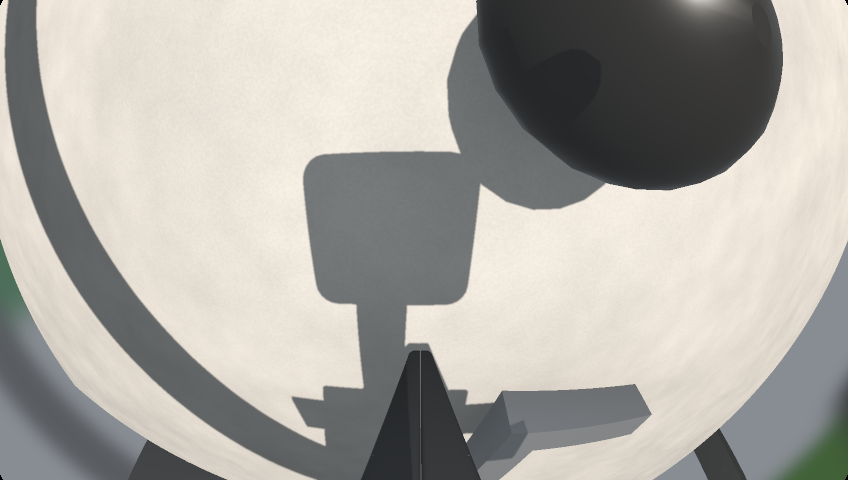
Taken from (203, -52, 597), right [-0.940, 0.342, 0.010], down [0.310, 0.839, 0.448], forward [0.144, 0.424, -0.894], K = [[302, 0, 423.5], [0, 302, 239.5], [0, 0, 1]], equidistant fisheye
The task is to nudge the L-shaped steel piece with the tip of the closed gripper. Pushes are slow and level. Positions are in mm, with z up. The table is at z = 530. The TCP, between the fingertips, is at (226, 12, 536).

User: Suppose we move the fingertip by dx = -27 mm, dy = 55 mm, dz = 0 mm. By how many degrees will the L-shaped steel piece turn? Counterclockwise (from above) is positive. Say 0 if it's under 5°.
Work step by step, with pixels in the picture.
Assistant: The push goes from (420, 354) to (529, 414).
In the picture, it goes mostly right.
The center of mass is at (547, 430). Projected to the push's height, it's at (545, 423).
The push's line passes through the center of mass.
Pushing right, through the center of mass, slides it with almost no turn.
Answer: 0

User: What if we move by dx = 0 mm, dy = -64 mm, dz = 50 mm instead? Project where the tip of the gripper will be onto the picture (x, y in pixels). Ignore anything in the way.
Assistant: (114, 273)

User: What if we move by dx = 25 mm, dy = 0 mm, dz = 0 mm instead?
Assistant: (346, 370)

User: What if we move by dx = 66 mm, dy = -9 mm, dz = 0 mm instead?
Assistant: (243, 367)
